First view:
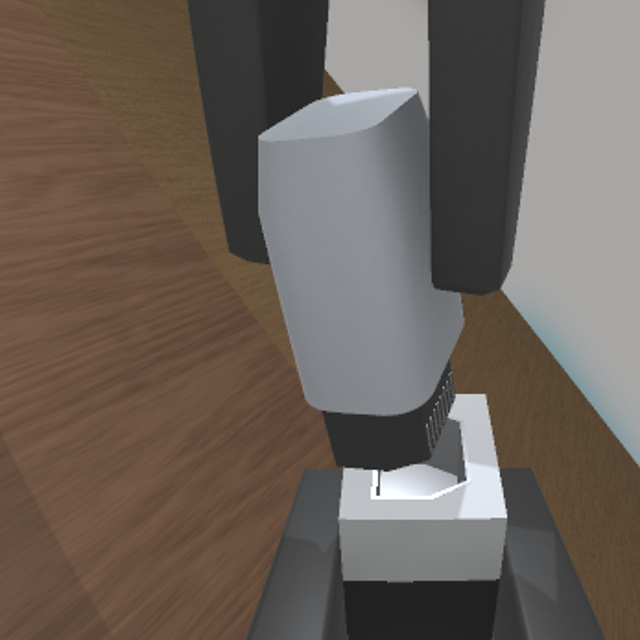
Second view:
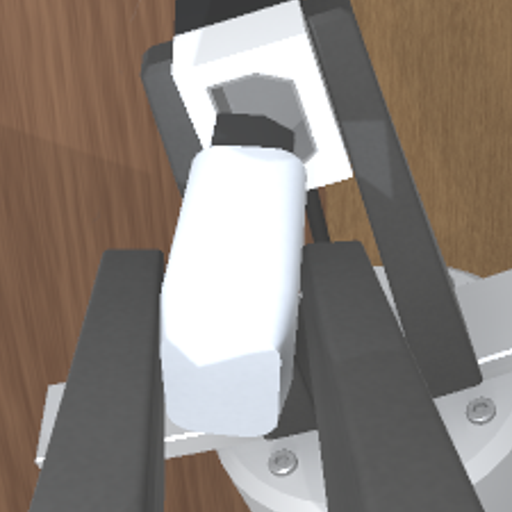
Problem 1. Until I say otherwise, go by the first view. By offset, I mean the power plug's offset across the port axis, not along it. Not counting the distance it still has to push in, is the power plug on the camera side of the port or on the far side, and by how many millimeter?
On the camera side, 1.6 mm.
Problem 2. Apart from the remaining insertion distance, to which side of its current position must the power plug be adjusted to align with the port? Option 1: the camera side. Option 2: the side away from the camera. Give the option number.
2
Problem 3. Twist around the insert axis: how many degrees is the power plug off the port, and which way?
17.7°, clockwise
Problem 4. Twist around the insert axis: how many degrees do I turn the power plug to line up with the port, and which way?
17.7°, counterclockwise
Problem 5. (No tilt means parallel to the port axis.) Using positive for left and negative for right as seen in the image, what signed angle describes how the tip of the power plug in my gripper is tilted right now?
-9.0°
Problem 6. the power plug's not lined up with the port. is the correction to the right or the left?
to the right
